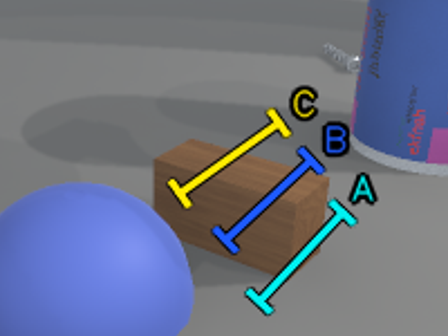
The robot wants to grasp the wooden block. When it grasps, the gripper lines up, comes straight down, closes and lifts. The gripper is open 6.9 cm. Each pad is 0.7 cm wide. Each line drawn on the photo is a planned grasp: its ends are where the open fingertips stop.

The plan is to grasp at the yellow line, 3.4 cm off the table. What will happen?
The fingers miss it, and close on air.
